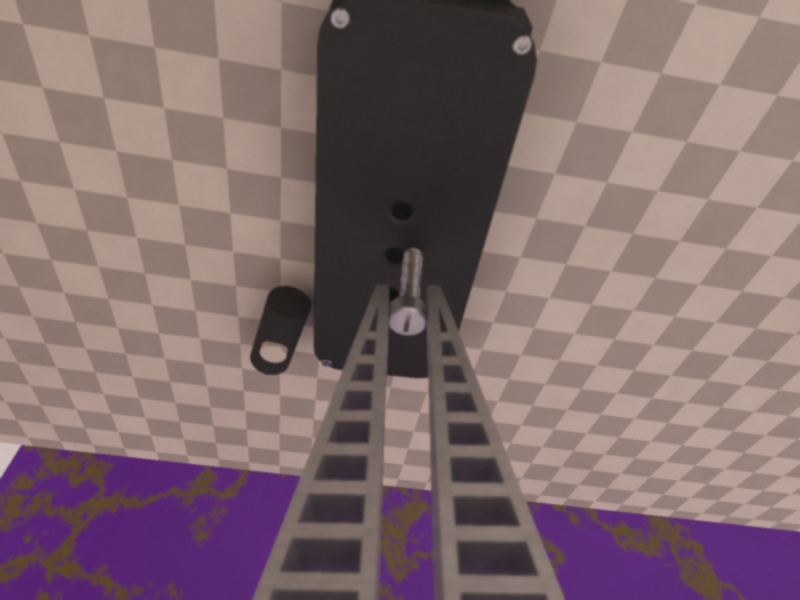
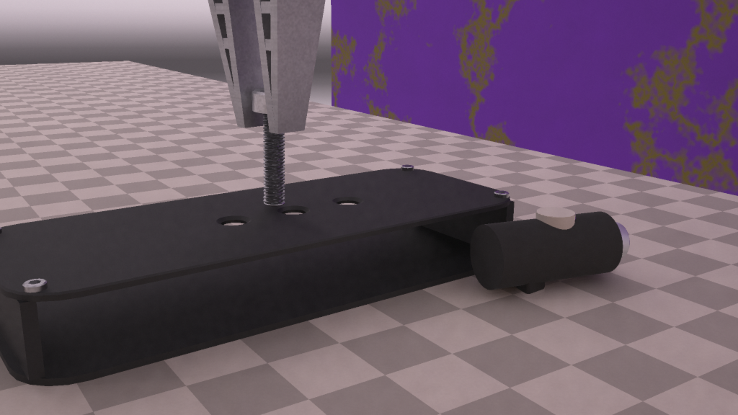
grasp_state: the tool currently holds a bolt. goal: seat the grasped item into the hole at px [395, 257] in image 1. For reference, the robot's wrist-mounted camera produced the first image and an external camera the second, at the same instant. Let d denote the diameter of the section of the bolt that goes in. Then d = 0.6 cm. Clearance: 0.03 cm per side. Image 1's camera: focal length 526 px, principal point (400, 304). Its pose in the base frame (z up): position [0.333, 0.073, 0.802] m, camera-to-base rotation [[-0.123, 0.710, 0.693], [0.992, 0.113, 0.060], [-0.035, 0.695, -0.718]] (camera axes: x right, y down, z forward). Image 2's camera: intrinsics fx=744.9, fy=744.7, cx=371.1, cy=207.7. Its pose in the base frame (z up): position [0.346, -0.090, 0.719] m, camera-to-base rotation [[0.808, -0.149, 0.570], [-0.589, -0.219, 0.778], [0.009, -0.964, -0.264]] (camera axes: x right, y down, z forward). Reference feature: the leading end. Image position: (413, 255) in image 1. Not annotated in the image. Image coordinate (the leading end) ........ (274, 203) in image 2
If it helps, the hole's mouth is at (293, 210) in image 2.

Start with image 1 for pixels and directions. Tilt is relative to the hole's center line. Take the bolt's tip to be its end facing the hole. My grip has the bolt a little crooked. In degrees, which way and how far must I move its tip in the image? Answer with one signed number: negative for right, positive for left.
2°
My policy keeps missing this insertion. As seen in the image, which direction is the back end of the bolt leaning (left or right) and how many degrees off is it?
Left, 2 degrees
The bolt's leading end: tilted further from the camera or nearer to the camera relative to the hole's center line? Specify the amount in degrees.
0°
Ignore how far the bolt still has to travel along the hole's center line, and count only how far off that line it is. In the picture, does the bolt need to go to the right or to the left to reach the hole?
It needs to go to the left.
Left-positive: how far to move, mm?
5.9 mm
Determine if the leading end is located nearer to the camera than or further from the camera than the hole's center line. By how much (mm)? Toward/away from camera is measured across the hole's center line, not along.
Nearer, 2.3 mm
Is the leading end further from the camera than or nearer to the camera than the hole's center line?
Nearer
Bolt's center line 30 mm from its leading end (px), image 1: (407, 320)
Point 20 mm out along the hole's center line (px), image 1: (392, 298)
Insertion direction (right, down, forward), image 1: [0.04, -0.69, 0.72]
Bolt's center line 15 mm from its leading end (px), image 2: (274, 150)
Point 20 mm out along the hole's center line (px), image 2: (292, 137)
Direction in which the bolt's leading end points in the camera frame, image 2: [-0.03, 0.96, 0.29]
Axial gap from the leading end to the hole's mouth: 1.0 mm
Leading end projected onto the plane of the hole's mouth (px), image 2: (274, 207)
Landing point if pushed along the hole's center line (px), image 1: (413, 253)
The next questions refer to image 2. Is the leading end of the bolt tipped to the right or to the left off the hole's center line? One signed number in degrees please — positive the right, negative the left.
-1
